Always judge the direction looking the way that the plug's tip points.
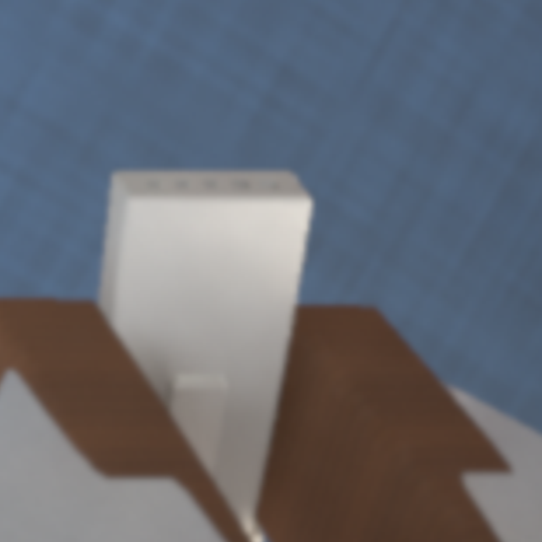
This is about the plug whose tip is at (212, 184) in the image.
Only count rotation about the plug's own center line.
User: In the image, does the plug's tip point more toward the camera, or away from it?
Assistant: Toward
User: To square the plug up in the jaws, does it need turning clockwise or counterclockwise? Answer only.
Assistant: Clockwise
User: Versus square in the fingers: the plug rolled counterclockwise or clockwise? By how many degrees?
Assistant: Counterclockwise, 8 degrees
